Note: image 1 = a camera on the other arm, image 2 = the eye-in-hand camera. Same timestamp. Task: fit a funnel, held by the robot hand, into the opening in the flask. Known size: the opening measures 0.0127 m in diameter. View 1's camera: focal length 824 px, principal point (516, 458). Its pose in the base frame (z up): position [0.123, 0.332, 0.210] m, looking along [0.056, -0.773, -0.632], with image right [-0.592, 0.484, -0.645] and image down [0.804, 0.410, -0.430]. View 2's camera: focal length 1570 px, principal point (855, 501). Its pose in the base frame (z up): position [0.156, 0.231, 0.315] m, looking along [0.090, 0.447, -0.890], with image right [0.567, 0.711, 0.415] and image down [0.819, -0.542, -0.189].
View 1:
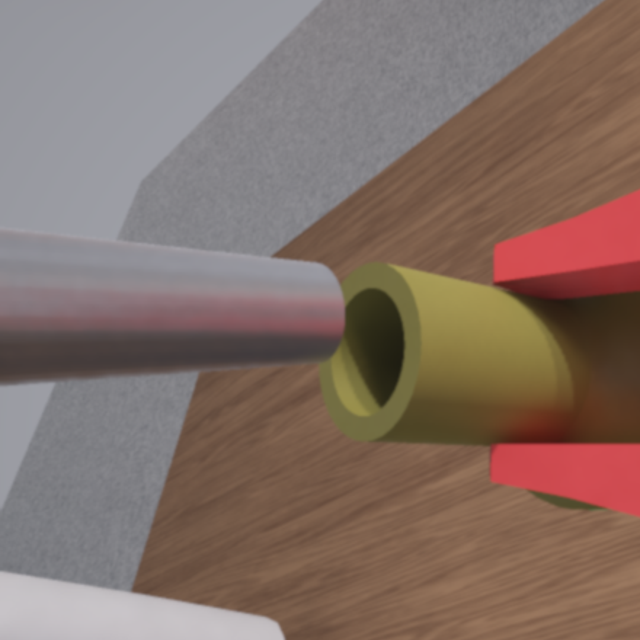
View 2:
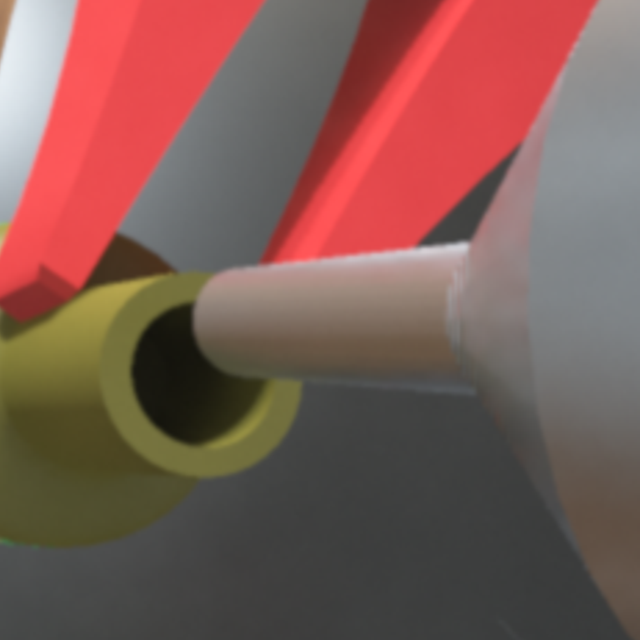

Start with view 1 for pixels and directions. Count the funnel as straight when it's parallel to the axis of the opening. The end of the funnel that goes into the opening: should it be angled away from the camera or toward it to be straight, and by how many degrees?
Toward the camera, 4°
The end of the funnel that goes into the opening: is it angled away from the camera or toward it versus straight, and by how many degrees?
Away from the camera, 4°
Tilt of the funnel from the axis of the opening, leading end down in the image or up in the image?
Up
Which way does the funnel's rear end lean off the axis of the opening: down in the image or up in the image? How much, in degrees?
7 degrees down
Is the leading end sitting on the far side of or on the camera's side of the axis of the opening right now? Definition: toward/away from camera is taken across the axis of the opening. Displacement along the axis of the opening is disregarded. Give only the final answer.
Camera's side
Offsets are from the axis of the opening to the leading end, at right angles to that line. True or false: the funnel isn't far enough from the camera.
True
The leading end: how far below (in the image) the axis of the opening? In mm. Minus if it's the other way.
-2.9
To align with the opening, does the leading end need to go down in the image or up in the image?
Down
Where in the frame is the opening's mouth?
(366, 352)
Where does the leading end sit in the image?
(315, 313)
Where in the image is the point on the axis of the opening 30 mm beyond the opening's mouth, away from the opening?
(23, 308)
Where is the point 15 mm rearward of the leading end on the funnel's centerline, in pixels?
(147, 310)
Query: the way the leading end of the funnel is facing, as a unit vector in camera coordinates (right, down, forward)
[0.68, -0.11, 0.72]
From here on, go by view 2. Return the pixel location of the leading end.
(243, 322)
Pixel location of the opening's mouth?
(205, 374)
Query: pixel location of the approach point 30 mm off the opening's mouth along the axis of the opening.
(382, 362)
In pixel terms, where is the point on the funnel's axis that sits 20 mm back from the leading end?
(394, 320)
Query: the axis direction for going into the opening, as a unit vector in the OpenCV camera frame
[-0.72, -0.03, 0.69]
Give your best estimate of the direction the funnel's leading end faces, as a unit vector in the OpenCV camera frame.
[-0.80, -0.06, 0.59]
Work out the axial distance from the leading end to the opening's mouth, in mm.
7.7
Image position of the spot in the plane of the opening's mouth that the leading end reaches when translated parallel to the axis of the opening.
(202, 327)
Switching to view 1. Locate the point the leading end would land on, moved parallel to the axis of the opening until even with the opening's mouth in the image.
(386, 324)
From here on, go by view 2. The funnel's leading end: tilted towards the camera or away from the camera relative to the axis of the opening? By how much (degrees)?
7 degrees towards
